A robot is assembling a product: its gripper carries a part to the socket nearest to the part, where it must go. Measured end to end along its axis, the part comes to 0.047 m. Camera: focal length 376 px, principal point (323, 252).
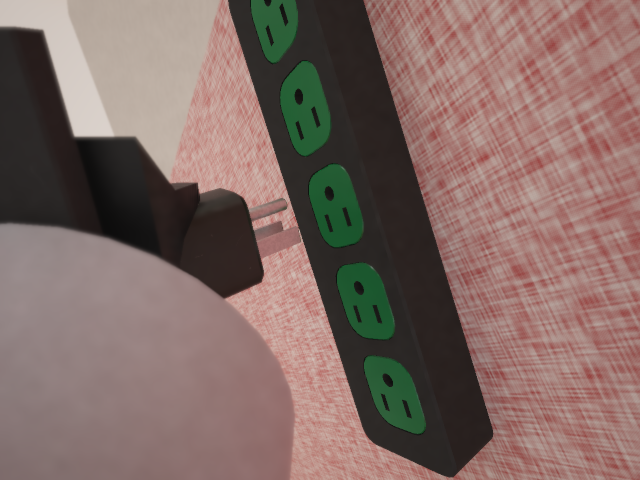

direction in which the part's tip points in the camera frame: [0.80, -0.35, 0.48]
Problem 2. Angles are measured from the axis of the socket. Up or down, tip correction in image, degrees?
Down 4°
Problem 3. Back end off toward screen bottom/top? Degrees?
Toward screen bottom, 4°
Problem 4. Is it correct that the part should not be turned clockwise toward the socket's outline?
Yes
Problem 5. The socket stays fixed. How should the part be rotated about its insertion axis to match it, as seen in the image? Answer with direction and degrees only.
counterclockwise 22 degrees
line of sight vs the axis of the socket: 53 degrees
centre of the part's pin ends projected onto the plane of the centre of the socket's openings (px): (325, 208)
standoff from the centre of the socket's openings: 18.1 mm
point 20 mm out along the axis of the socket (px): (291, 219)
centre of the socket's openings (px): (333, 207)
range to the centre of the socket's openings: 15.0 cm
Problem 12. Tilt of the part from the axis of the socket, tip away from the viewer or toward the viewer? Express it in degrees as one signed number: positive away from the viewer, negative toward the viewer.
-4
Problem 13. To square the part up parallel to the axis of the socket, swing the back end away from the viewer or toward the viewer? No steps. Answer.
toward
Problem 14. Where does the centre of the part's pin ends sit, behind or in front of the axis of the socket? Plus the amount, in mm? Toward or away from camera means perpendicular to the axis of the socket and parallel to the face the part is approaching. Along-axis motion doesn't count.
behind, 5.7 mm
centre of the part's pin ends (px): (287, 218)
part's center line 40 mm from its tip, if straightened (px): (183, 246)
